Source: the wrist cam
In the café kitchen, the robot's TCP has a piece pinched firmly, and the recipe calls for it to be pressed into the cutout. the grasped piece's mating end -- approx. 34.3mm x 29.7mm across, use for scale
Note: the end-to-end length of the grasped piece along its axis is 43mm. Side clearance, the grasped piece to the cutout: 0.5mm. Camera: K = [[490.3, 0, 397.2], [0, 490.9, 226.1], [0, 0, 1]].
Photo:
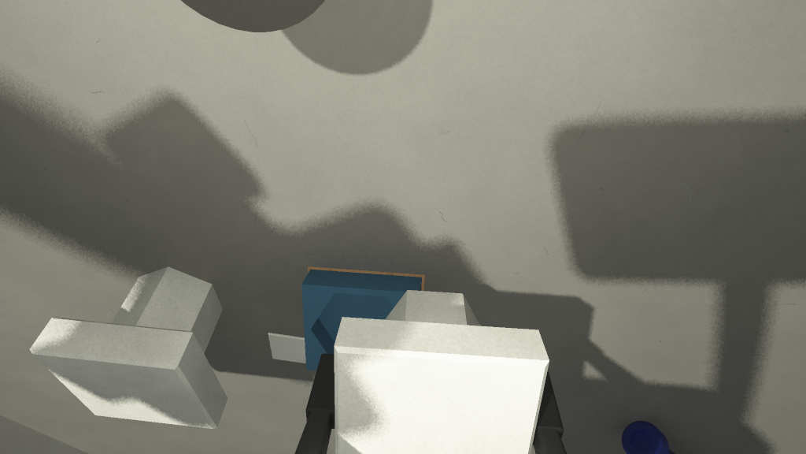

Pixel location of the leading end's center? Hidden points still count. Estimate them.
[431, 331]

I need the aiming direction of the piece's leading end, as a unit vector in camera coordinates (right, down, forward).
[0.05, -0.39, 0.92]

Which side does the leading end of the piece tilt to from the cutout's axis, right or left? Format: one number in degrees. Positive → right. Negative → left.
-3

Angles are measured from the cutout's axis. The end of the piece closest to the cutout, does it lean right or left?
It leans left.

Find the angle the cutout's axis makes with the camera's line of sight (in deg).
36

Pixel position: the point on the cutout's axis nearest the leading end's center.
[355, 349]

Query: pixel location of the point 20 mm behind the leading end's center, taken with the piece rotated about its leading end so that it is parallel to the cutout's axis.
[428, 372]

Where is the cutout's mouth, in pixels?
[360, 333]

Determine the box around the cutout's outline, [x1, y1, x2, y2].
[313, 293, 407, 371]

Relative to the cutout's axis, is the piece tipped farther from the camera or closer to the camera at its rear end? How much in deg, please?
1° farther

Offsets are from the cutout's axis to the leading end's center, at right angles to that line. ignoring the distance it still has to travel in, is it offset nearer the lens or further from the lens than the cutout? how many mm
nearer the lens, 12.5 mm

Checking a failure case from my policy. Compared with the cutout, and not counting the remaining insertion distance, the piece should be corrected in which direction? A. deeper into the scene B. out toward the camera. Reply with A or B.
A

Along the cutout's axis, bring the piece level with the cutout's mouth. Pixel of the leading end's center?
[432, 316]

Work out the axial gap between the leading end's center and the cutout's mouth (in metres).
0.0091

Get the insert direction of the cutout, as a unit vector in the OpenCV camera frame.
[0.10, -0.37, 0.92]
